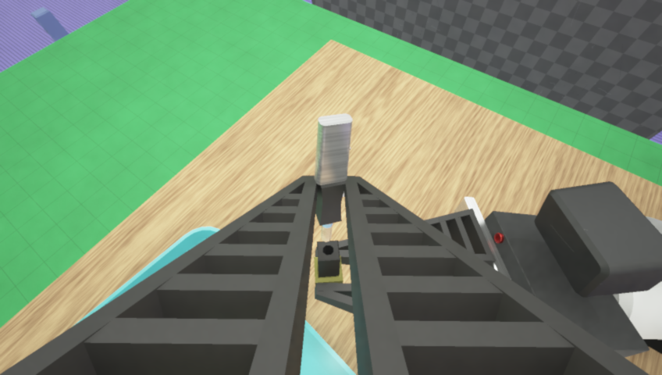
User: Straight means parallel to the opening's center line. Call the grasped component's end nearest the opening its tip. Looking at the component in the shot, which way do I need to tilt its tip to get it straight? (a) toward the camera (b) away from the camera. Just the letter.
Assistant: b
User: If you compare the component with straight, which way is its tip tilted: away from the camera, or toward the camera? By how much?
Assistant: Toward the camera, 2 degrees
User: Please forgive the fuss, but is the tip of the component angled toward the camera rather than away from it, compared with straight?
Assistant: Yes
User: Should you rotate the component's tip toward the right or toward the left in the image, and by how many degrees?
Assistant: Toward the right, 3°
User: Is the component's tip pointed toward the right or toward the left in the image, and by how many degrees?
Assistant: Toward the left, 3°
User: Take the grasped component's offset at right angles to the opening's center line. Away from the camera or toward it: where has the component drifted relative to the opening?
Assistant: Away from it
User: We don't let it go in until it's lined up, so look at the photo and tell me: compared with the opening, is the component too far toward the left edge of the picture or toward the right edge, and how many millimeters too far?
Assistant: Toward the left edge, 1 mm
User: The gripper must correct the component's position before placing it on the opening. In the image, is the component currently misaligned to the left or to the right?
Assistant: To the left
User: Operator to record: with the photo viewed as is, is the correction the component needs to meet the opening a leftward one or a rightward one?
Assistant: Rightward
